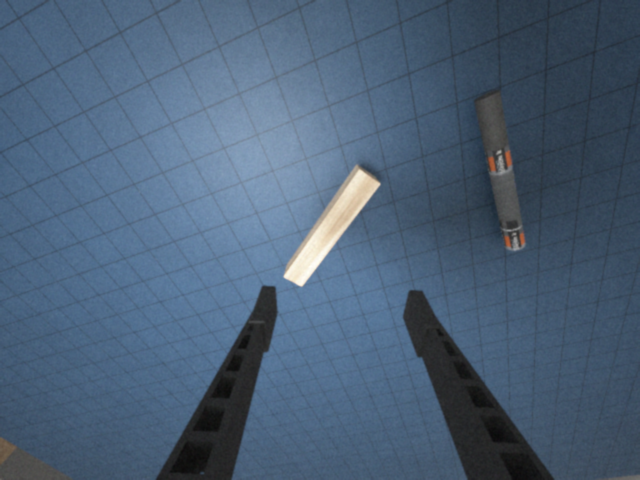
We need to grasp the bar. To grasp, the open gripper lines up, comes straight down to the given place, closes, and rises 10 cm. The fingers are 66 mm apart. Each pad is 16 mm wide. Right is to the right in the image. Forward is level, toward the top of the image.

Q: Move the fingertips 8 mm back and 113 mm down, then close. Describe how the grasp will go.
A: It's held firmly, and lifts cleanly.

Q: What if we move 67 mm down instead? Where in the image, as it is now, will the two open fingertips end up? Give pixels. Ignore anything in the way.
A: [292, 240] and [380, 242]

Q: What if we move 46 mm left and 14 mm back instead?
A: [194, 318] and [315, 322]

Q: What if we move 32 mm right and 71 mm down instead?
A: [334, 238] and [421, 240]

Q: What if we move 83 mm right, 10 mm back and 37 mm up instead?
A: [469, 385] and [638, 391]
